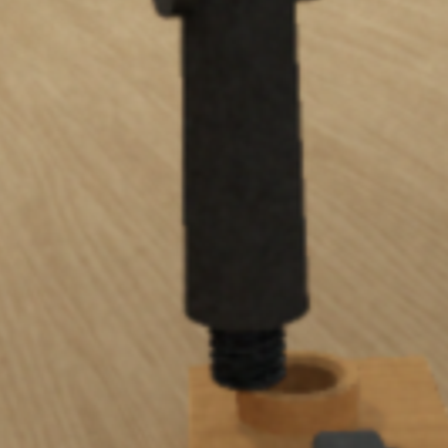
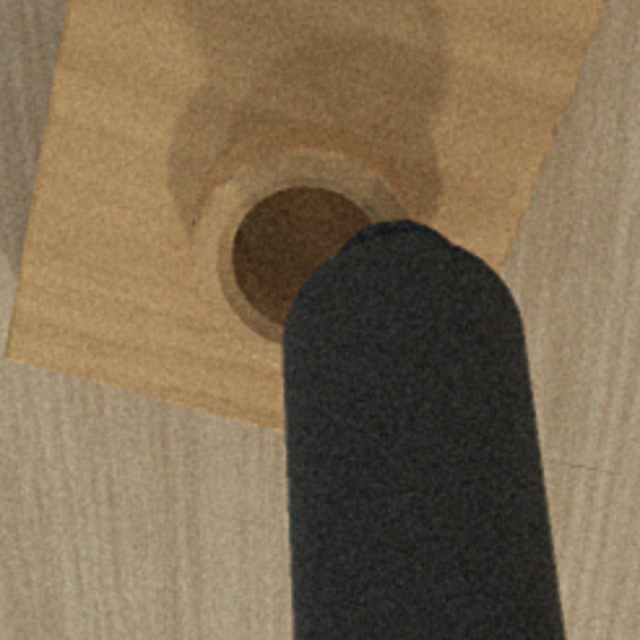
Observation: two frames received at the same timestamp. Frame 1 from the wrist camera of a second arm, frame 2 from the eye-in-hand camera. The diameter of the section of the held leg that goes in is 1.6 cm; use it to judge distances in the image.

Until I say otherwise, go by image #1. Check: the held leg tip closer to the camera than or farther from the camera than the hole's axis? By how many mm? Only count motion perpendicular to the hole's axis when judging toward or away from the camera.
1.3 mm closer
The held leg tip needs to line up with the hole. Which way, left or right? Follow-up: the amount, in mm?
10.0 mm right
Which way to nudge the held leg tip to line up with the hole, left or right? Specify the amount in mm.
10.0 mm right
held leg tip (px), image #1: (248, 376)
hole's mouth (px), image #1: (297, 373)
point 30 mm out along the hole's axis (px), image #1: (296, 232)
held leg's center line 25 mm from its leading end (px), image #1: (245, 260)
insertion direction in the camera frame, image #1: [0.06, 0.89, 0.44]
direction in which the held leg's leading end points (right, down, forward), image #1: [0.06, 0.89, 0.44]
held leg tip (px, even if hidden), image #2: (398, 286)
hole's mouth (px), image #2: (307, 266)
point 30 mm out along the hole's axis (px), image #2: (306, 405)
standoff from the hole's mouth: 0.1 mm
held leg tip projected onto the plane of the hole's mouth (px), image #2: (398, 285)
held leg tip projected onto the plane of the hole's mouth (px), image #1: (248, 377)
